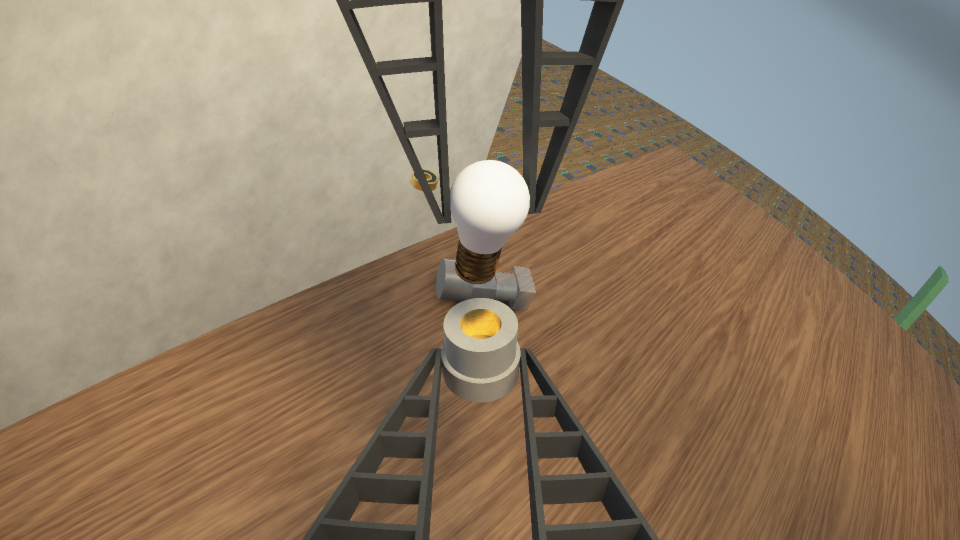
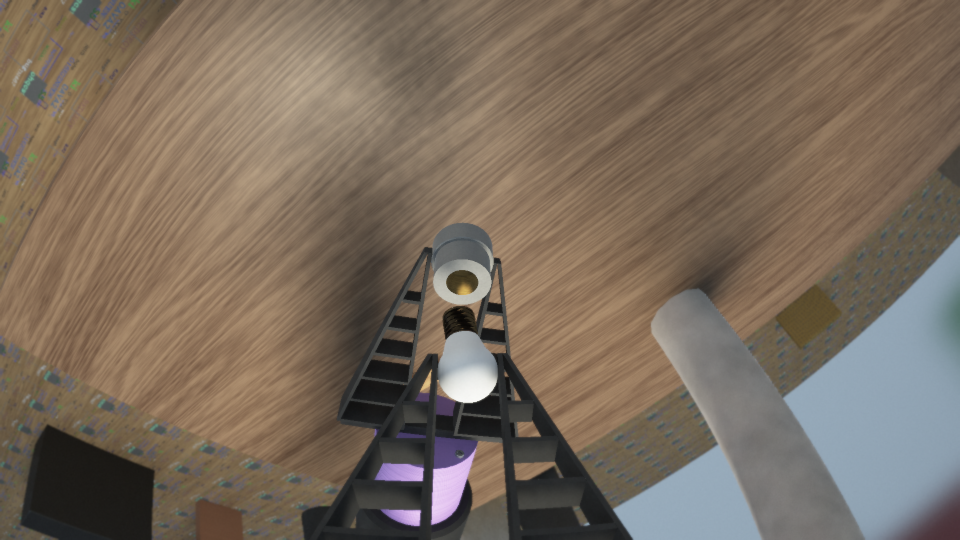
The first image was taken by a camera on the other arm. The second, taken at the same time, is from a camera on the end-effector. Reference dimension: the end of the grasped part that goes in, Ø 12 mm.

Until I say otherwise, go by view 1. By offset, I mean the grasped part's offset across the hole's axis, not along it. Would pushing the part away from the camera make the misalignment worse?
Yes

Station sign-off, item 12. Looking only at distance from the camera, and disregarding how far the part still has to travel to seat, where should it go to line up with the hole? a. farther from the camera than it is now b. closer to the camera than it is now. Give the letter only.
b

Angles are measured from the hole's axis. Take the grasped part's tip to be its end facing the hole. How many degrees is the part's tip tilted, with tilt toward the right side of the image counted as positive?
-9°

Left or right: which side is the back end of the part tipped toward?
Right

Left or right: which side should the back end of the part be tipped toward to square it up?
Left

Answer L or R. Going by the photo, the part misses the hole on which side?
L

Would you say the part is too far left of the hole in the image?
Yes

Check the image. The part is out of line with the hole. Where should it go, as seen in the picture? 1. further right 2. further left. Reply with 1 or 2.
1

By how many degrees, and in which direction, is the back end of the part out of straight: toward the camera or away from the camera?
5°, toward the camera

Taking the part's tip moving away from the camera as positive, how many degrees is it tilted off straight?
5°

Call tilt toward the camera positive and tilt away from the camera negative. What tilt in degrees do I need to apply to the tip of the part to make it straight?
+5°
